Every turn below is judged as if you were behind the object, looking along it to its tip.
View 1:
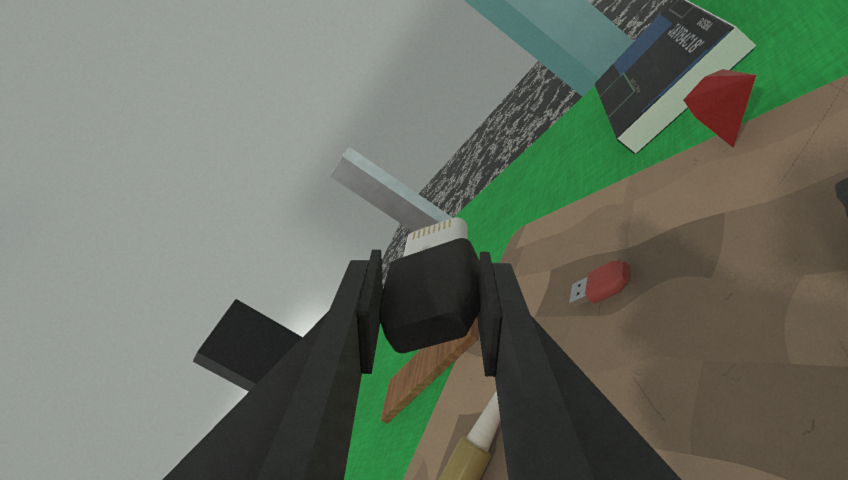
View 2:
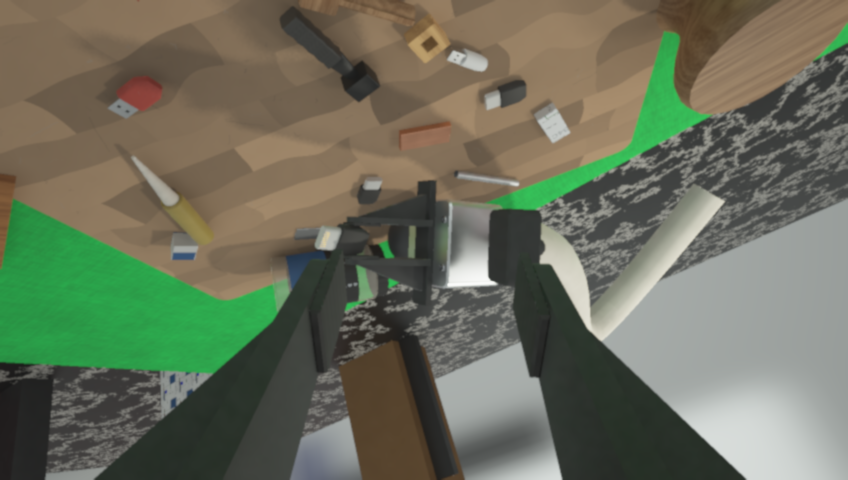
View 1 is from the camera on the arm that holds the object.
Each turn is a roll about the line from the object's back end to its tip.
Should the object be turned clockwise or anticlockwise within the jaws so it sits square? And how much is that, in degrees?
Clockwise, 26°

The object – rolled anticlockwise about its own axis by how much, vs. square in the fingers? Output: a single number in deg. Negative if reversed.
26
